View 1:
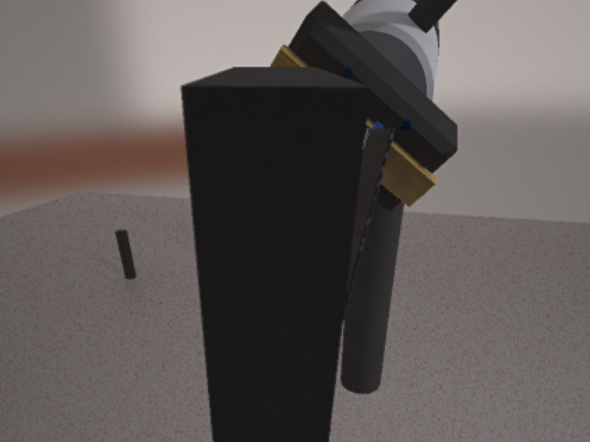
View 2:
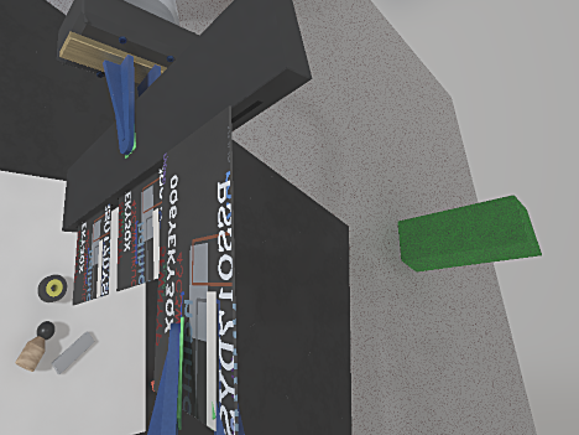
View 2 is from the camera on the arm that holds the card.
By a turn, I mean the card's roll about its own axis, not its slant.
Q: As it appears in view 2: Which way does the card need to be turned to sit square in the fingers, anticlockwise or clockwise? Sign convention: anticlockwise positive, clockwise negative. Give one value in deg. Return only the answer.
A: 26
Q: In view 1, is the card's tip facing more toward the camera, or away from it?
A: toward
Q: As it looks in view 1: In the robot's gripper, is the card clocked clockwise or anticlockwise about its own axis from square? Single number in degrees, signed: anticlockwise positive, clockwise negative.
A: 26
